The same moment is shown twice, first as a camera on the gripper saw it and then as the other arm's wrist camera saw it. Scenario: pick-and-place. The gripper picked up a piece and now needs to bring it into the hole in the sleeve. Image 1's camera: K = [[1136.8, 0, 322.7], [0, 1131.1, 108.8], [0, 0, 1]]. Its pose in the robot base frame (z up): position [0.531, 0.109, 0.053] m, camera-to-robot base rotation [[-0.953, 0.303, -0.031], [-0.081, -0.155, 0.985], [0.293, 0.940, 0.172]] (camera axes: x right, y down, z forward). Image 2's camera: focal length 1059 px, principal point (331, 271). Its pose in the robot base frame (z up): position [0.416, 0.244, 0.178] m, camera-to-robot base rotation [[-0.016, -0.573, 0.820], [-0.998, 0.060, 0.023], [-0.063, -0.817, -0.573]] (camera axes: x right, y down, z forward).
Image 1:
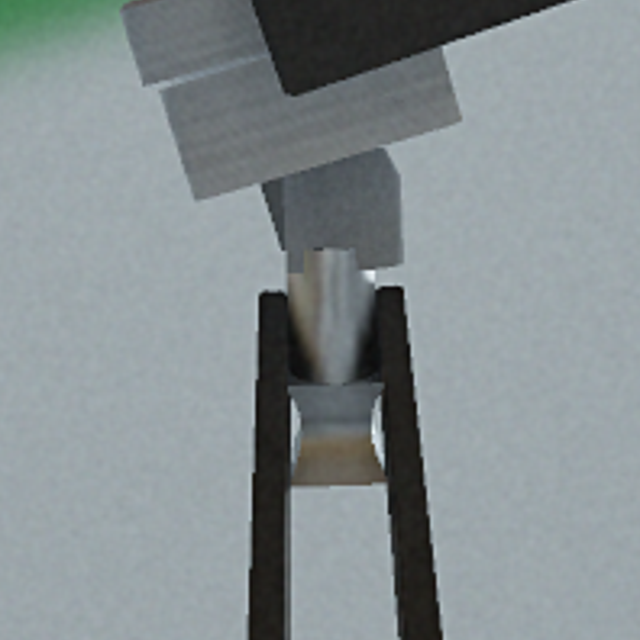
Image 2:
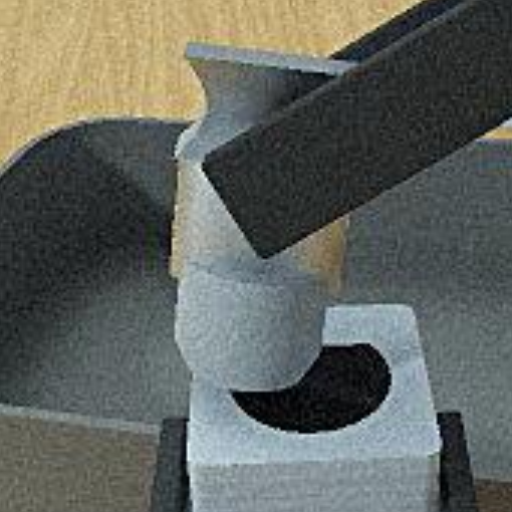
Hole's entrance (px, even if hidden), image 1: (324, 142)
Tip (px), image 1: (325, 150)
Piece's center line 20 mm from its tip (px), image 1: (331, 297)
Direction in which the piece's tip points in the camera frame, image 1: [-0.04, -1.00, 0.04]
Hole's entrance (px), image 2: (310, 377)
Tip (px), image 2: (245, 365)
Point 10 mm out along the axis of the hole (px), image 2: (308, 319)
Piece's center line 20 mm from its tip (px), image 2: (261, 226)
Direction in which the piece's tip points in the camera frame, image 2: [-0.13, 0.94, 0.33]
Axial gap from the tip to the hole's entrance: 2.3 mm
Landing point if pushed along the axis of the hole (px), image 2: (246, 378)
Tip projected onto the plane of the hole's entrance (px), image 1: (320, 134)
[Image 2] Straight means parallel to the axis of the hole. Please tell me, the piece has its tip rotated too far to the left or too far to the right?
Too far to the left.
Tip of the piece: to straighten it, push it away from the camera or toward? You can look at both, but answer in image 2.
Away
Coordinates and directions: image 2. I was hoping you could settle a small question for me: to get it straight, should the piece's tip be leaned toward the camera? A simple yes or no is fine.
No
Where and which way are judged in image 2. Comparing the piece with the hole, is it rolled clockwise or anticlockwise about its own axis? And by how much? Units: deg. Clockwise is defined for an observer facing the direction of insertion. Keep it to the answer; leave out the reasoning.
0 degrees
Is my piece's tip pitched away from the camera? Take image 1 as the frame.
Yes.
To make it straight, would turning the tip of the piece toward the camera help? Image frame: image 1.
Yes
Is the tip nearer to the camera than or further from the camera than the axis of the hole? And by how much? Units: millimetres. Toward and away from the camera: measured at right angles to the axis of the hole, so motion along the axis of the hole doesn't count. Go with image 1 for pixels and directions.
8.9 mm further
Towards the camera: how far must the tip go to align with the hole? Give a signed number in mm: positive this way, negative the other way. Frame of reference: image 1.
8.9
